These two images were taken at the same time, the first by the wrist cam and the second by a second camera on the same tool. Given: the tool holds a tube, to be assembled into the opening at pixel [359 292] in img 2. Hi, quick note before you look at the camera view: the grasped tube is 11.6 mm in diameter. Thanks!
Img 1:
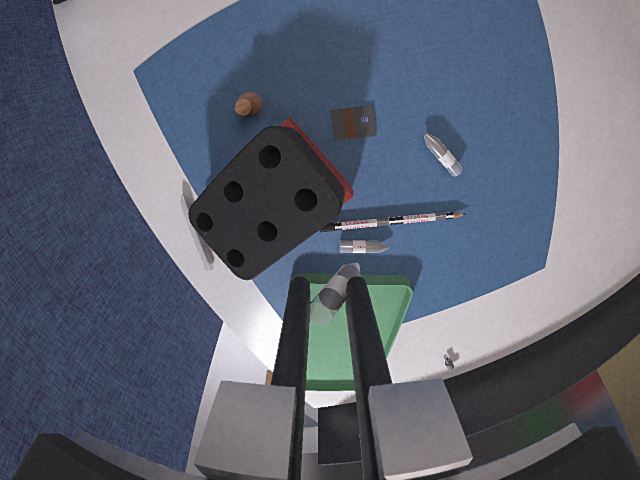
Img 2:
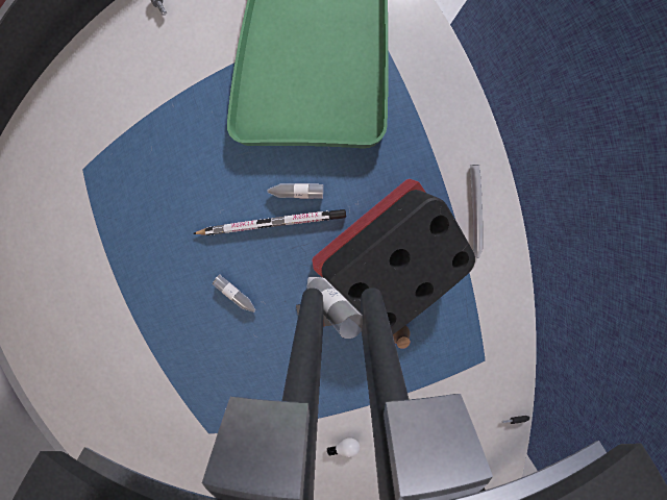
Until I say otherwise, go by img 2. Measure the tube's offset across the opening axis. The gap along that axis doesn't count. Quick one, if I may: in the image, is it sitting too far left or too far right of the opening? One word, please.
left

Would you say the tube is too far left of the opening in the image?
Yes

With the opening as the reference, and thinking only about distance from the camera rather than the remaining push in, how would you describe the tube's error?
Closer to the camera than the target

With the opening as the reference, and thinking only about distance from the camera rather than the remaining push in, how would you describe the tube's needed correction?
Further from the camera

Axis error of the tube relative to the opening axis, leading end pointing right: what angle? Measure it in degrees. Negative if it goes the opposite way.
-17

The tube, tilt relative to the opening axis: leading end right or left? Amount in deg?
17° left
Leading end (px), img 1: (356, 265)
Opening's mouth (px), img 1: (305, 200)
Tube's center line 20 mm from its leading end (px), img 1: (343, 283)
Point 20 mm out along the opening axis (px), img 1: (298, 208)
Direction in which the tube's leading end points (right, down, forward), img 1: [0.44, -0.35, 0.83]
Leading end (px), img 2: (310, 279)
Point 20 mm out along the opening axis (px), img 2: (366, 308)
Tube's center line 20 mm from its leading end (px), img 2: (325, 296)
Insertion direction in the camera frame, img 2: [-0.14, -0.36, 0.92]
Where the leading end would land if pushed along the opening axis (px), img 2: (307, 257)
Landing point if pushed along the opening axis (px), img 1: (358, 244)
